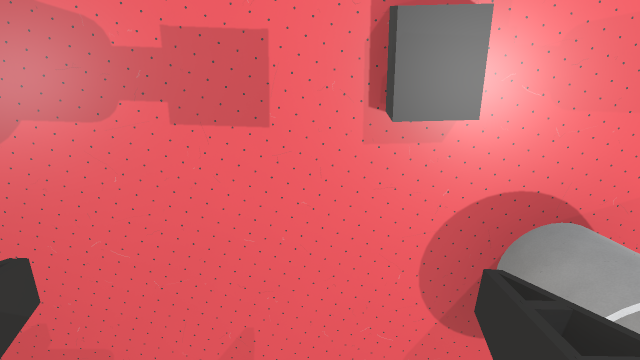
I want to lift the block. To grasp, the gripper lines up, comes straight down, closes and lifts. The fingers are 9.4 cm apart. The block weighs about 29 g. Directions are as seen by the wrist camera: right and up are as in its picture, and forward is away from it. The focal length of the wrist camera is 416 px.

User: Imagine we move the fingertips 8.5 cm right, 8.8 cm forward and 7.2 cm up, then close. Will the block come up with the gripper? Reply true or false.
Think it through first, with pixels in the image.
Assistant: Open fingertips: [379, 58] and [599, 66]
Their height above the table: 1.2 cm
Way in: clear.
The fingers overlap it by 0.6 cm from their tips.
Width at the pads: 3.7 cm
Once gripped, the pads press on it head-on.
Weight: about 29 g
Center of mass: [434, 62], 0.1 cm horizontally from the middle of where it's gripped
The pads can hold that.
Answer: true
